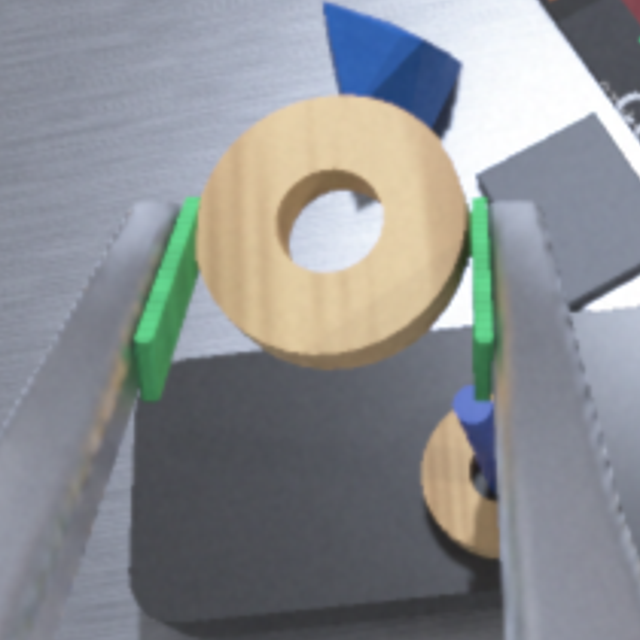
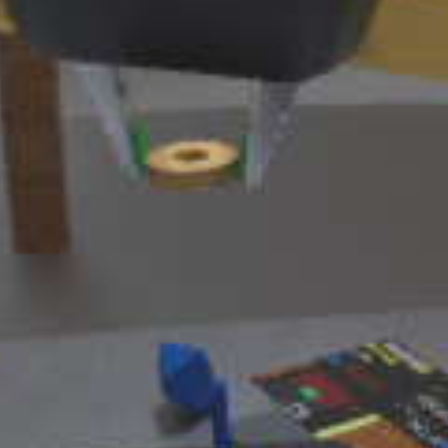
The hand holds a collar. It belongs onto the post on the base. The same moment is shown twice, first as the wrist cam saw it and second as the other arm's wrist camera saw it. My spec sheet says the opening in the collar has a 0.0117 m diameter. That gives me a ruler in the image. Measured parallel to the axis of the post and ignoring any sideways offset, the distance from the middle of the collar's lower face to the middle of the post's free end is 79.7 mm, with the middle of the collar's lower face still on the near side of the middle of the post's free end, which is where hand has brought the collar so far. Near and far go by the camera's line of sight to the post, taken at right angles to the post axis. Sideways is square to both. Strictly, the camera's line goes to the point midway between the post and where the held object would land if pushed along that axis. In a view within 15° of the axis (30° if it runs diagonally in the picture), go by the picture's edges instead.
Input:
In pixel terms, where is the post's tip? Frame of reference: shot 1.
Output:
(472, 404)

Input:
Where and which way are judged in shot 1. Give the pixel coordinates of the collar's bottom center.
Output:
(341, 240)

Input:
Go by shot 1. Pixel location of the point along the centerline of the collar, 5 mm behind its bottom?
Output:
(331, 224)

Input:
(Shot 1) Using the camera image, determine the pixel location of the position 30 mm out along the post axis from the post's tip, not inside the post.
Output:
(446, 340)

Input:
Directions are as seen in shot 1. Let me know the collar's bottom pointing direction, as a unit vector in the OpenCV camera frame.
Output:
[0.14, 0.42, 0.90]

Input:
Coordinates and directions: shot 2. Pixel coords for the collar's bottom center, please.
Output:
(192, 175)

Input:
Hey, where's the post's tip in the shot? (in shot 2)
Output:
(217, 383)

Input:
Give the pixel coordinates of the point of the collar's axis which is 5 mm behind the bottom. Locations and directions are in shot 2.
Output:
(191, 160)

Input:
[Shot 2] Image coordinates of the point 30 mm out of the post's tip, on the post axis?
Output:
(213, 308)

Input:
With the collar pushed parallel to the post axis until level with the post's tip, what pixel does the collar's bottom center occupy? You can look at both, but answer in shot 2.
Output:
(204, 391)

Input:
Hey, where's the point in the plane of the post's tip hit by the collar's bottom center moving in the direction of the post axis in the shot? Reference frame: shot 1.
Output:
(444, 441)

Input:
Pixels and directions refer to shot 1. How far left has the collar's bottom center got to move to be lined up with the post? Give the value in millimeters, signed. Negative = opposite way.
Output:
-6.6

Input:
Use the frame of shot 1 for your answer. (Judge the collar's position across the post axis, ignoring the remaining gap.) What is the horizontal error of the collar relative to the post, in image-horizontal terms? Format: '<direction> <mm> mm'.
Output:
left 6.6 mm

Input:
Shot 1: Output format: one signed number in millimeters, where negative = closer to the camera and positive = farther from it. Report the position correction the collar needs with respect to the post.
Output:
3.5

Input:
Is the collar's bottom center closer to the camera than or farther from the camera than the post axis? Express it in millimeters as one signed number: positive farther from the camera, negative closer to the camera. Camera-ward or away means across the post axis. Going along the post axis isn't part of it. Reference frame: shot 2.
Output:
-5.4

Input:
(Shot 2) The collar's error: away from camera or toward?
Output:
Toward the camera.
